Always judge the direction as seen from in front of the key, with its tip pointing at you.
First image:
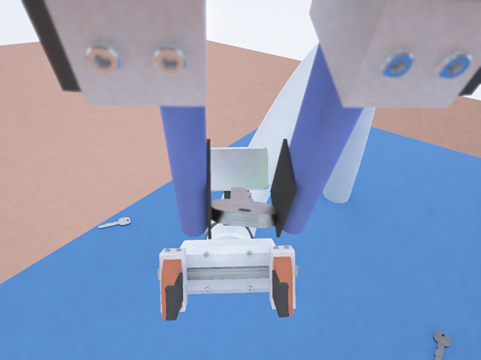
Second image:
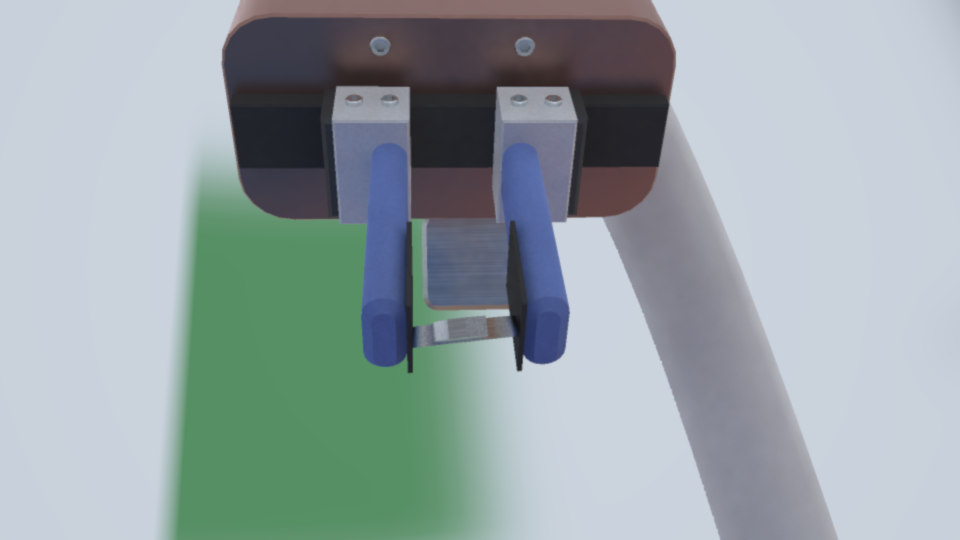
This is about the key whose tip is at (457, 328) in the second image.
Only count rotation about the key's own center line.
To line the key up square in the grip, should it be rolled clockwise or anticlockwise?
clockwise
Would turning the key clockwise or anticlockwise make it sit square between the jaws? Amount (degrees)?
clockwise, 6°
